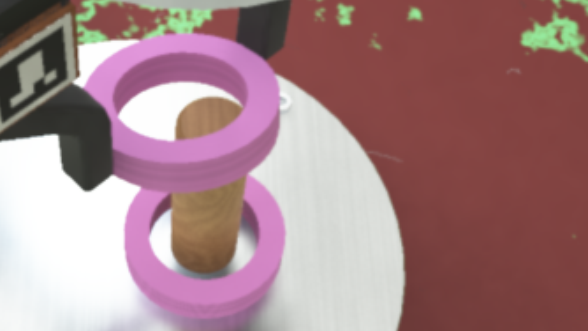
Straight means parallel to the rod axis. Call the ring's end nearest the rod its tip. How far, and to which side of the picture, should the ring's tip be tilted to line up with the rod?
5° to the left

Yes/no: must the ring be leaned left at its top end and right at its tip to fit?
no

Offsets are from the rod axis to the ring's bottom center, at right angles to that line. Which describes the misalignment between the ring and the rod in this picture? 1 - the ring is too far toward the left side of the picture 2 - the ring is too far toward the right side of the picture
1

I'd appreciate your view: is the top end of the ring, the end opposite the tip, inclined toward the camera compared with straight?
No

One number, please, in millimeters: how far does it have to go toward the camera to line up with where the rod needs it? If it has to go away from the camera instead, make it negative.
-4 mm

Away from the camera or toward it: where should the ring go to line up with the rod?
Away from it

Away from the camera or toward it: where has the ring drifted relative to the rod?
Toward it
